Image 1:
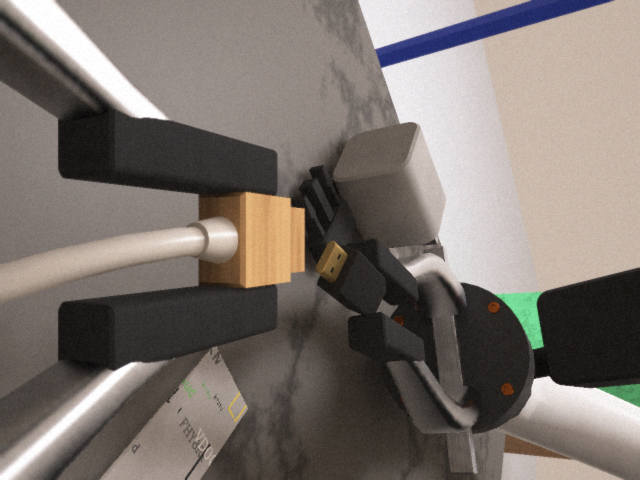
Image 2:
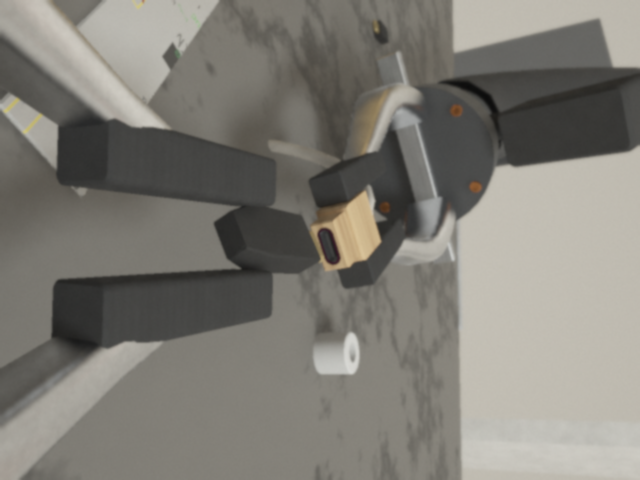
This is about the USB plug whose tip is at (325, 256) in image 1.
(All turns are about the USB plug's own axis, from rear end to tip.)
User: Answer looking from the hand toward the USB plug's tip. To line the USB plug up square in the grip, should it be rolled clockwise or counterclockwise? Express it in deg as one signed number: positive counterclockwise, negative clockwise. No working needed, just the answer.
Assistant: -30
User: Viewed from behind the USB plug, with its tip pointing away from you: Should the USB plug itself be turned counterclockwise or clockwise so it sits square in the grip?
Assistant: Clockwise
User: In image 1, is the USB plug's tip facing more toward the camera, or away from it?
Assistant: Toward
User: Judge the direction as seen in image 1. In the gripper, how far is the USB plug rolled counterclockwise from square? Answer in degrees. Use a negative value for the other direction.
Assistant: -30
